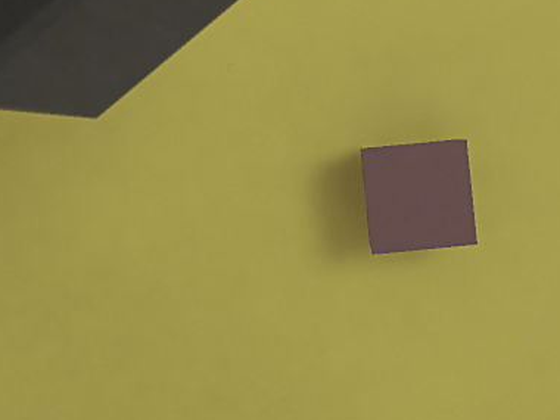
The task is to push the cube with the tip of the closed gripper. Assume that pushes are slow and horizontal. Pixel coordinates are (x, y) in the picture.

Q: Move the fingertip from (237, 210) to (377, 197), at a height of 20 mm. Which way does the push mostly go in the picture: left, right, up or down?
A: right

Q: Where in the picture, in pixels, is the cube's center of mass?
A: (415, 194)

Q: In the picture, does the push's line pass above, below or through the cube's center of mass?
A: Through it

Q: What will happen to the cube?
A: It slides along with almost no turn.
